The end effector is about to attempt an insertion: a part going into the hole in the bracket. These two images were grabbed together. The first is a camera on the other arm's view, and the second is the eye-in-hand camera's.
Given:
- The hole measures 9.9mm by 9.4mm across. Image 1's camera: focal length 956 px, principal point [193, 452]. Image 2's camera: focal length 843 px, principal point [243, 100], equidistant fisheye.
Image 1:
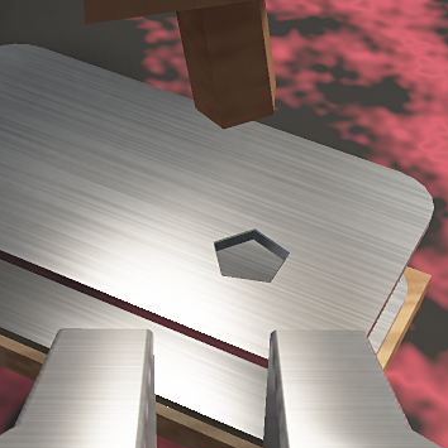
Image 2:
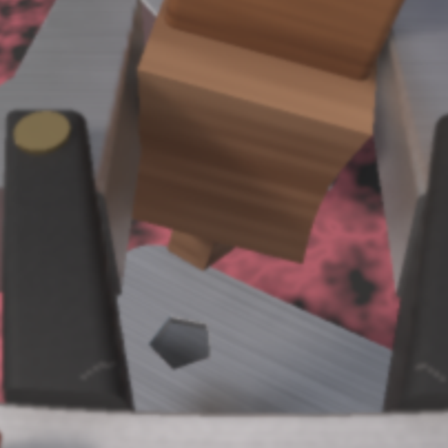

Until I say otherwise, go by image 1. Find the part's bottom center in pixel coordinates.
[239, 105]
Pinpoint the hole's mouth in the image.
[250, 256]
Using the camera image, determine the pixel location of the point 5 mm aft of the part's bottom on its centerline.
[232, 62]
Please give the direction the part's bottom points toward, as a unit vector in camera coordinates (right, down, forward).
[0.18, 0.63, 0.75]
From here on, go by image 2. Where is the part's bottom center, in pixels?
[198, 242]
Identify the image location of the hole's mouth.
[182, 341]
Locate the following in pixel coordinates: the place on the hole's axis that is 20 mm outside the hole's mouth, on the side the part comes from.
[174, 265]
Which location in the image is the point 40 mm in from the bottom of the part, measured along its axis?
[271, 30]
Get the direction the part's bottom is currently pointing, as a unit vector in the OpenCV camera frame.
[-0.22, 0.66, 0.71]
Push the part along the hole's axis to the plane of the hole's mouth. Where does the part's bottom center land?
[204, 335]
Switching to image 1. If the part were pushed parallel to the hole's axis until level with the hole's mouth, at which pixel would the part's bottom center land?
[224, 263]
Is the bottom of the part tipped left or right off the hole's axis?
Right
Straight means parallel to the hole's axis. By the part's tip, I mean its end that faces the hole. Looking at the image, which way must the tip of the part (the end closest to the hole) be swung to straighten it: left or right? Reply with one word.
left
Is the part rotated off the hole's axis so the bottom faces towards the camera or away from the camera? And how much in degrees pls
Towards, 4°
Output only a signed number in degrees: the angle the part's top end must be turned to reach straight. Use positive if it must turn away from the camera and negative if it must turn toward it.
-4
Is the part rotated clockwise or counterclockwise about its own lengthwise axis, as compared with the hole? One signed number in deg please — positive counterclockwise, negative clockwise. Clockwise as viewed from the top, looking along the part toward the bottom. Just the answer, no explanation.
22
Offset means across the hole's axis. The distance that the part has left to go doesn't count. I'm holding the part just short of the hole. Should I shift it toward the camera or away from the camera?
I should shift it away from the camera.
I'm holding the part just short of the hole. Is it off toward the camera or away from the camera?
It's off toward the camera.
